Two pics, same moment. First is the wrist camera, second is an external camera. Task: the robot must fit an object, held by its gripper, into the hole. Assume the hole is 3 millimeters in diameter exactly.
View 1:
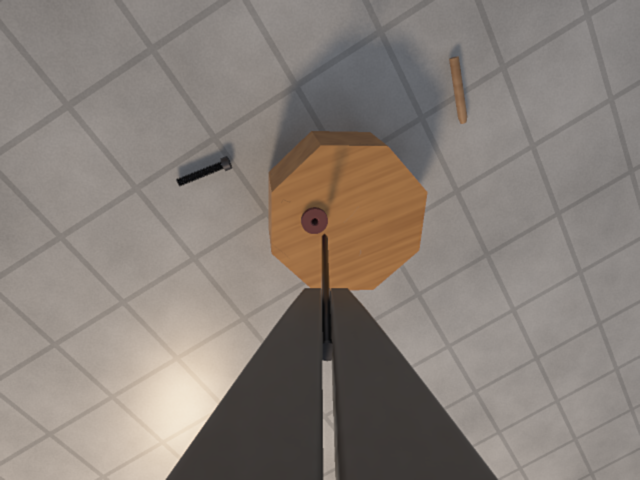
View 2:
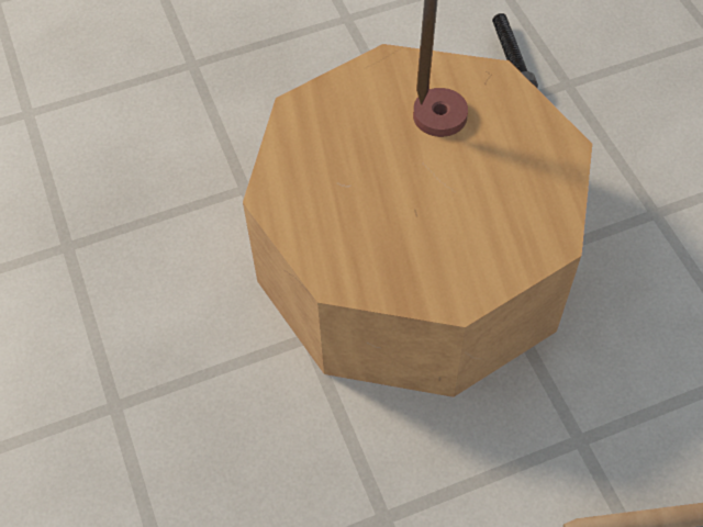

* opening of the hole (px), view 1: (314, 221)
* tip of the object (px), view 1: (324, 233)
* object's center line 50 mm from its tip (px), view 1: (325, 293)
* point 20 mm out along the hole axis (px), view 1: (321, 241)
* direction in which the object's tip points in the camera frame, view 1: [0.00, -0.39, 0.92]
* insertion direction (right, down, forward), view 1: [-0.14, -0.40, 0.91]
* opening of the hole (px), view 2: (440, 108)
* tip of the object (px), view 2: (421, 104)
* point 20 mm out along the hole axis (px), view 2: (446, 38)
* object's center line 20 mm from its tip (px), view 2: (428, 22)
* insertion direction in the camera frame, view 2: [0.02, 0.53, 0.85]
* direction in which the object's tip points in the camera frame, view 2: [-0.02, 0.64, 0.77]
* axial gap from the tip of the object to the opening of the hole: 4 mm
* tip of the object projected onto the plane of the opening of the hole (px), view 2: (420, 118)
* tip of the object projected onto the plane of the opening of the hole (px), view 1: (322, 229)
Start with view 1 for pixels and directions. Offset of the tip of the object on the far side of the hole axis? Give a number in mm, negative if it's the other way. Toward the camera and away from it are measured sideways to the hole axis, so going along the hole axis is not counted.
5
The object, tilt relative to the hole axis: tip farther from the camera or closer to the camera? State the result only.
farther
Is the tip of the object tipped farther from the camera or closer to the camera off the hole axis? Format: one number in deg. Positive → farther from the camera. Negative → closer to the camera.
3
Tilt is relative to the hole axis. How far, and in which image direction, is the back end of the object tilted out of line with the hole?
8° to the left
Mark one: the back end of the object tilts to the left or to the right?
left
